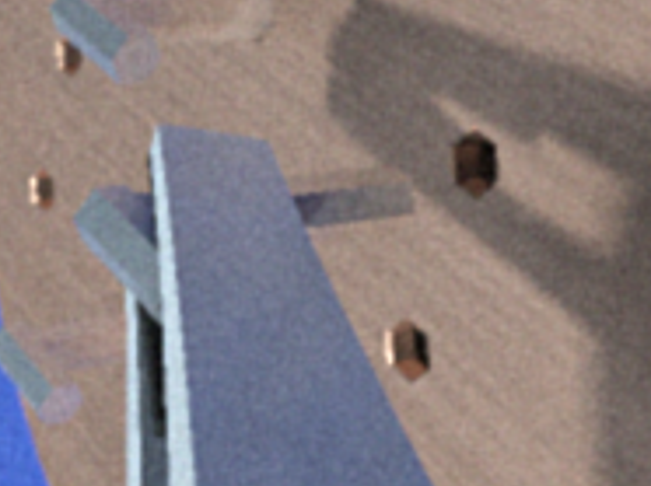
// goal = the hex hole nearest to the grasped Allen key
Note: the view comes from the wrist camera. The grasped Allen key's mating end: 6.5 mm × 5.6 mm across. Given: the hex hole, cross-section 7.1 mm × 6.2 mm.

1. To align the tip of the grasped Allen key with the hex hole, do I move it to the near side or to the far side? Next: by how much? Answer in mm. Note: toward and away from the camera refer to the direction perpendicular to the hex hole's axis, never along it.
far side, 1 mm
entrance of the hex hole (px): (473, 163)
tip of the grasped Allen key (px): (396, 197)
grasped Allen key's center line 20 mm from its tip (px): (233, 217)
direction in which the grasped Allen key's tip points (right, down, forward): [0.87, -0.10, 0.48]
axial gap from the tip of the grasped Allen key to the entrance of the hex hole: 12 mm
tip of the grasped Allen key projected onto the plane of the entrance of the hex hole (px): (484, 186)
